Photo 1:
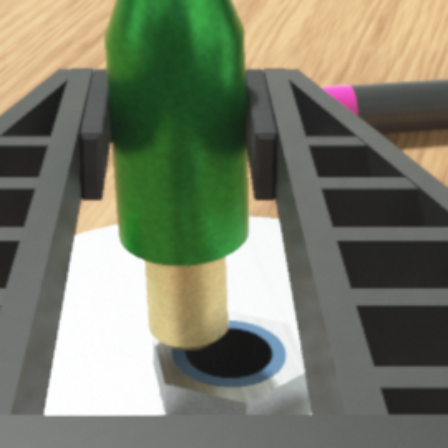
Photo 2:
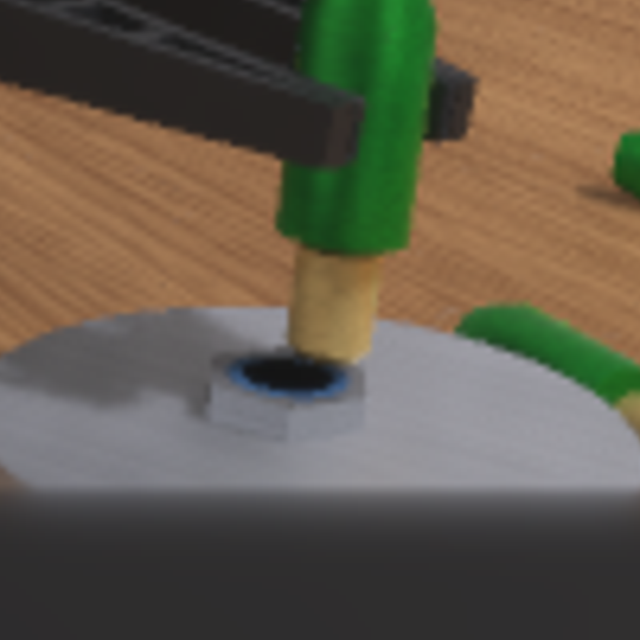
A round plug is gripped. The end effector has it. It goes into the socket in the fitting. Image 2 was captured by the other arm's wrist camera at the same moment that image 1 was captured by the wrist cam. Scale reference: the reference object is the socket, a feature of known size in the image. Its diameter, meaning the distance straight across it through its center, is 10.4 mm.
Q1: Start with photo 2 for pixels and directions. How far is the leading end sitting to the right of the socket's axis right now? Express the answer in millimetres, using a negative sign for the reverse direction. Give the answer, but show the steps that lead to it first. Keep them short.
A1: Leading end at x=326, y=356, socket at x=288, y=375
Gap along the axis ≈ 1.6 mm
Pushed straight in, it lands at x=324, y=370
Its miss has a component of 35.6 px right
Scale that way ≈ 8.97 px/mm
Offset = 35.6 / 8.97 = 4.0 mm
So: 4.0
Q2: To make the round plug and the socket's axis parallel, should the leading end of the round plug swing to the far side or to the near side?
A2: Far side
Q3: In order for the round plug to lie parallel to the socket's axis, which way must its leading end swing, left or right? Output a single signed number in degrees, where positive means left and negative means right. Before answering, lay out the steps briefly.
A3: Leading end at x=326, y=356
30 mm back along its center line: x=360, y=93
If it were straight, that would be at x=353, y=95
The difference has a component of 6.2 px right
At about 9.02 px/mm, that's 6.2 / 9.02 = 0.7 mm
Its rear end leans asin(0.7 / 30) = 1° that way, so its leading end points left
So: -1
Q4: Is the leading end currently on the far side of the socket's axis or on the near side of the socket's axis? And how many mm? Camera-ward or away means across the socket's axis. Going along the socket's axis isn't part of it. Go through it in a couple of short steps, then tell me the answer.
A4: Photo 2: leading end at x=326, y=356, socket at x=288, y=375
Photo 1: leading end at x=188, y=333, socket at x=229, y=352
Let g be the gap along the axis, d the offset away from photo 2's camera, and s the offset to the right in photo 2
s ≈ 4.0 mm
In photo 2 it looks 2.5 mm out along the axis: 0.94 g + 0.34 d = 2.5
In photo 1 it looks -4.9 mm across the axis (right is positive): -0.78 d - 0.62 s = -4.9
Solving: g = 1.5 mm, d = 3.1 mm
So: 3.1 mm to the far side
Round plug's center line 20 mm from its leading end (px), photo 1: x=181, y=185
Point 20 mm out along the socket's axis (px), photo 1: x=232, y=203
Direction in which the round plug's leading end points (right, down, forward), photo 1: [0.04, 0.93, 0.37]
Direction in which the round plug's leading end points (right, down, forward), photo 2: [-0.13, 0.99, 0.07]
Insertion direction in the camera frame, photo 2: [-0.10, 0.99, 0.12]
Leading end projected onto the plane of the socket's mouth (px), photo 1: x=188, y=345
